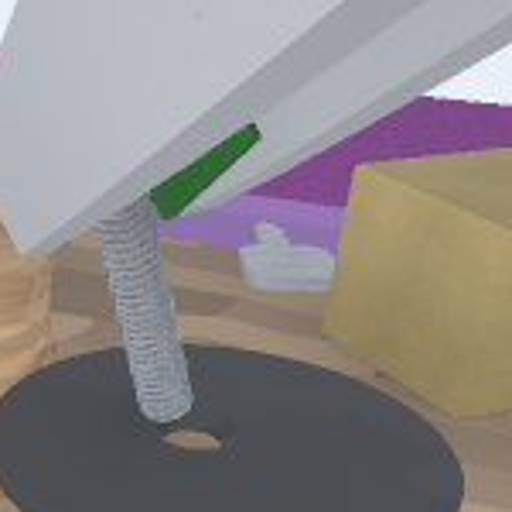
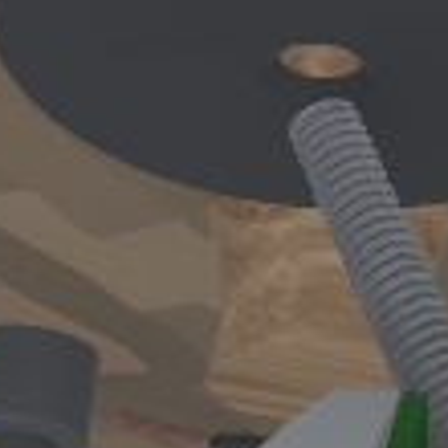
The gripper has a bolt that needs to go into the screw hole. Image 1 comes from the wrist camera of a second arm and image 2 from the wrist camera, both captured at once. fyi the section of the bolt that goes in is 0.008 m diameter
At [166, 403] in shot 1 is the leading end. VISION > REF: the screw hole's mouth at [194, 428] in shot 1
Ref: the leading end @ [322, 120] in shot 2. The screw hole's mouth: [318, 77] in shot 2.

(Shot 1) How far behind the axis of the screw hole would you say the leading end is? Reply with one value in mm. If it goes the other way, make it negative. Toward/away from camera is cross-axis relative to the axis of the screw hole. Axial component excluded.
3.6

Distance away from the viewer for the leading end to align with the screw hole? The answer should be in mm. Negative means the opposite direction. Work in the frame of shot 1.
-3.6

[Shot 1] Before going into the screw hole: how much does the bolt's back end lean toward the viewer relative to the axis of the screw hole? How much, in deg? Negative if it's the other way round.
21.5

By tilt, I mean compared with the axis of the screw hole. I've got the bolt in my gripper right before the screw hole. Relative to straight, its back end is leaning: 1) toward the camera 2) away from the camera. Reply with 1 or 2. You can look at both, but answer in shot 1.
1

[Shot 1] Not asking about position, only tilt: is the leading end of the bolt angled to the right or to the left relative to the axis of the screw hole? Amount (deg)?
13.8° right

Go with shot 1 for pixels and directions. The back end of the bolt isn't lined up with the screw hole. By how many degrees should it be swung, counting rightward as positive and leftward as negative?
+13.8°
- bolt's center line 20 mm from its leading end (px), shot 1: [144, 306]
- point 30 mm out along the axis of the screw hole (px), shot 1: [225, 232]
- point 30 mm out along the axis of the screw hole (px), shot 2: [288, 345]
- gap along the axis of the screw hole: 1.7 mm
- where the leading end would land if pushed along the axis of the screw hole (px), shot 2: [323, 107]
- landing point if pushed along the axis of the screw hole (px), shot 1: [165, 413]

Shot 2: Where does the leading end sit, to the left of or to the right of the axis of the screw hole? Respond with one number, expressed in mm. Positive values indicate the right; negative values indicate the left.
1.0

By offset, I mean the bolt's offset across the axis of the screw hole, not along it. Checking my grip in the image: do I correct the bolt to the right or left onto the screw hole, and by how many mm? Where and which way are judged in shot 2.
Left, 1.0 mm
